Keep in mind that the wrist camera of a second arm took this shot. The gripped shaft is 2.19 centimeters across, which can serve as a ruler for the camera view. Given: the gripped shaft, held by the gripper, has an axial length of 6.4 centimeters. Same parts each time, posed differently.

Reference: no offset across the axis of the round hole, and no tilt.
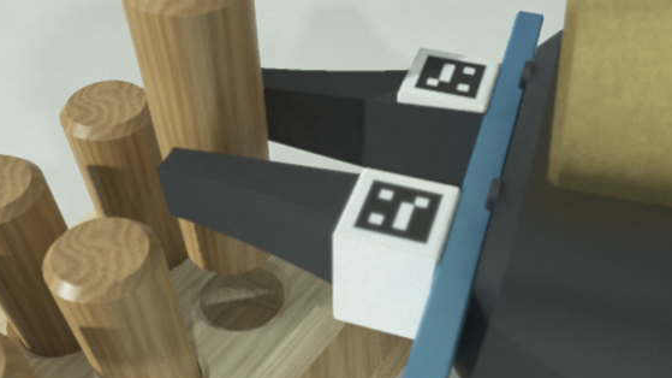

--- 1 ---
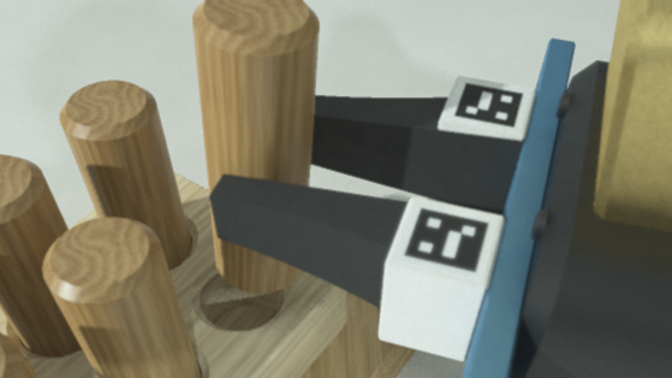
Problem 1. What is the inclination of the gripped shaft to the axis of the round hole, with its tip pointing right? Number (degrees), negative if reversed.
-5
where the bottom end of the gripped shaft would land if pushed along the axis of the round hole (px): (264, 293)
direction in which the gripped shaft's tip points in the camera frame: [-0.08, 0.58, 0.81]
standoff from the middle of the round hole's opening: 11 mm

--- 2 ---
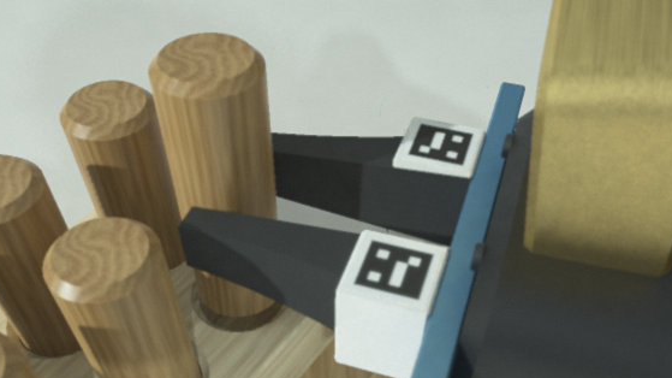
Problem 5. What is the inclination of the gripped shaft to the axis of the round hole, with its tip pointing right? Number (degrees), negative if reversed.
-1
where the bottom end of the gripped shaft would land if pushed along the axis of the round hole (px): (241, 292)
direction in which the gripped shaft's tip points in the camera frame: [-0.01, 0.61, 0.80]
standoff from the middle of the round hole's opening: 1 mm

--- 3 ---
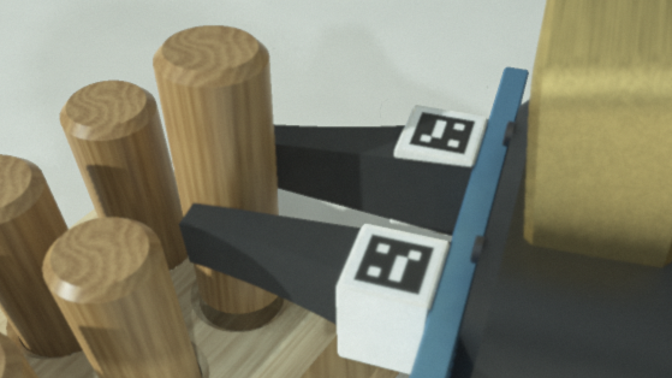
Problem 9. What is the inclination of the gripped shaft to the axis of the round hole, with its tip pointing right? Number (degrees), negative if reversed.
-2
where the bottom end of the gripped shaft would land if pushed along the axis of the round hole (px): (242, 292)
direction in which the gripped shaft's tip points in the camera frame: [-0.02, 0.63, 0.77]
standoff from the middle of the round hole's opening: 2 mm

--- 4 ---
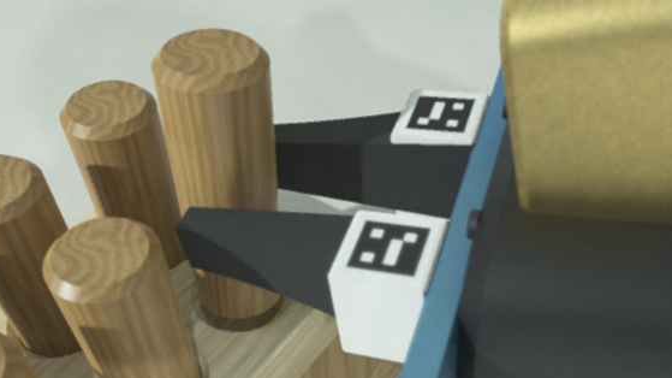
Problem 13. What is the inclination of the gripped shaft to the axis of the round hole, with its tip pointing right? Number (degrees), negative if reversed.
-2
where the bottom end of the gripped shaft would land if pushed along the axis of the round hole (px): (241, 297)
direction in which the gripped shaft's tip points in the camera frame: [-0.02, 0.62, 0.78]
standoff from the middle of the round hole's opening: 2 mm

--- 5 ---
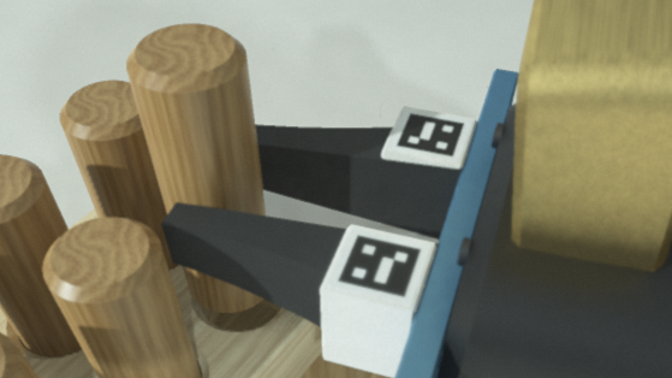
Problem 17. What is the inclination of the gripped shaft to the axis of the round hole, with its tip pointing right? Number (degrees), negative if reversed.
0
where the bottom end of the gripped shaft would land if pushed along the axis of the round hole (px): (233, 293)
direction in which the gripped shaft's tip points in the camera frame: [0.01, 0.59, 0.81]
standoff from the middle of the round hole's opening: 3 mm

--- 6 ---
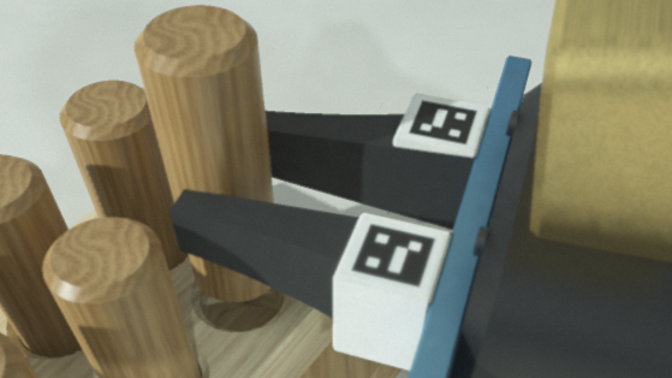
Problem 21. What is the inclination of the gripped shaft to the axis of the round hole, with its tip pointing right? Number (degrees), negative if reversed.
0
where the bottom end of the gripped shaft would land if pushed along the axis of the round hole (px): (241, 291)
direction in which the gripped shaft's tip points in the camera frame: [0.00, 0.58, 0.82]
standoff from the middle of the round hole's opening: 7 mm

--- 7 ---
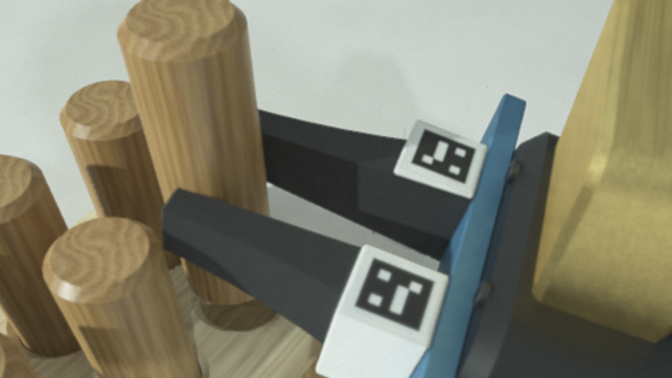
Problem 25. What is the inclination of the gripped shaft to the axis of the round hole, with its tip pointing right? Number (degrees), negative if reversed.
+1
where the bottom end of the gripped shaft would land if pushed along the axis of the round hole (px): (238, 305)
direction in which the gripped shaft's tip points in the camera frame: [0.01, 0.59, 0.80]
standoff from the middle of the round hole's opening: 12 mm
